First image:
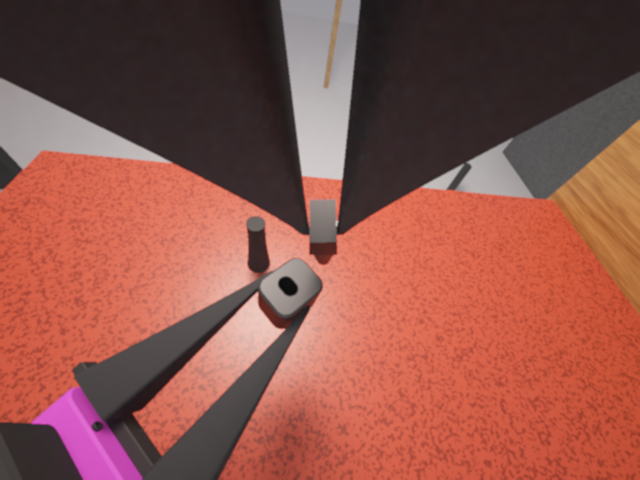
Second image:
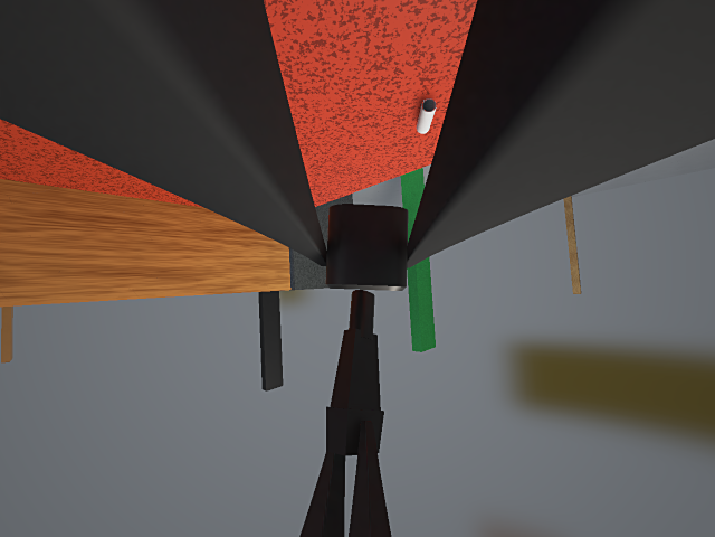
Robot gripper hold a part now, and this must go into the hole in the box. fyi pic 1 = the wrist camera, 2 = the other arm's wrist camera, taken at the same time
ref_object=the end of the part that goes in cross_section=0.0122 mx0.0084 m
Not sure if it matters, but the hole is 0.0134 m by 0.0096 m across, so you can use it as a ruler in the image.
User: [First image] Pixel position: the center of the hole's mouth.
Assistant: (288, 286)
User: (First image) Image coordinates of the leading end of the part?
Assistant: (323, 256)
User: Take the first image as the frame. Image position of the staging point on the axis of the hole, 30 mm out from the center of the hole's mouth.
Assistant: (294, 263)
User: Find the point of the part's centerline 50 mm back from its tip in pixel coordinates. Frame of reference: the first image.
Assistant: (323, 231)
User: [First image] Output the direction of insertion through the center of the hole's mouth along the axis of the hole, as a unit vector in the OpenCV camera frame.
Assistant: [-0.20, 0.52, 0.83]
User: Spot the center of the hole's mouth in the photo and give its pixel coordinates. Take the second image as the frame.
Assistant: (366, 289)
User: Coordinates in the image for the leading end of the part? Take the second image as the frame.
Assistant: (363, 293)
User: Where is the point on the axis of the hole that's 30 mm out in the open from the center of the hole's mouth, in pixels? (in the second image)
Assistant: (363, 371)
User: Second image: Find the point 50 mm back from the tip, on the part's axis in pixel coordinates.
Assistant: (355, 409)
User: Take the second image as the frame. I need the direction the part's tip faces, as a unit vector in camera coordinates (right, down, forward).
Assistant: [0.07, -0.91, 0.41]
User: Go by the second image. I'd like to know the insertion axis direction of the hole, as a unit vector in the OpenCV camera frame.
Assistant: [0.04, -1.00, 0.07]
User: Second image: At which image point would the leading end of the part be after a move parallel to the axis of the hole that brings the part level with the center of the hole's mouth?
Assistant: (363, 289)
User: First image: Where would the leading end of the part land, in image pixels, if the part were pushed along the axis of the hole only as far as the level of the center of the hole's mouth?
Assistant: (322, 257)
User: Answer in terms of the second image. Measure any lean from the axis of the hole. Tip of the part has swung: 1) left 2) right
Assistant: 2
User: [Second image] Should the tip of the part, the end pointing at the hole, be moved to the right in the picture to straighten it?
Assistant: No
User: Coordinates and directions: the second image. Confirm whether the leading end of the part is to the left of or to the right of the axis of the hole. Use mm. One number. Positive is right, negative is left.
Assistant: -1
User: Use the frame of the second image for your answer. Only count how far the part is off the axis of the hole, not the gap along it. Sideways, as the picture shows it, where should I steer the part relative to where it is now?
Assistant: Further right
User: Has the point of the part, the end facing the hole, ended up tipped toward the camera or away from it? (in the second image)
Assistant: Away from it
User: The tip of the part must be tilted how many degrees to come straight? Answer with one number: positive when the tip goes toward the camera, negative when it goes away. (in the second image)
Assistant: +20.1°
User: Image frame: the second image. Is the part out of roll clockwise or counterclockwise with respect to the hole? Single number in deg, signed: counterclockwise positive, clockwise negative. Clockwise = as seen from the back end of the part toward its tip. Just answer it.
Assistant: -41.2
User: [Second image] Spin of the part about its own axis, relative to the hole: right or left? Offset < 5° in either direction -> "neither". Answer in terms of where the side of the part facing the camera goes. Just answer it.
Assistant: right
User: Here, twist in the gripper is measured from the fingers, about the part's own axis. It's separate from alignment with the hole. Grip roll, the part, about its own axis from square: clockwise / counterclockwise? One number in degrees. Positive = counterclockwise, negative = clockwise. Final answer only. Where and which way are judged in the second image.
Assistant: 0.0
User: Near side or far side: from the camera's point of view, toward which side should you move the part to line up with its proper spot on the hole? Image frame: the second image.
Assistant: Near side
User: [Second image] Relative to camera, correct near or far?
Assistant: Near
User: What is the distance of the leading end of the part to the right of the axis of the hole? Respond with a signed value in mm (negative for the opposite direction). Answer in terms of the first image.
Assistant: +14
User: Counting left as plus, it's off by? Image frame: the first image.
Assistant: -14 mm
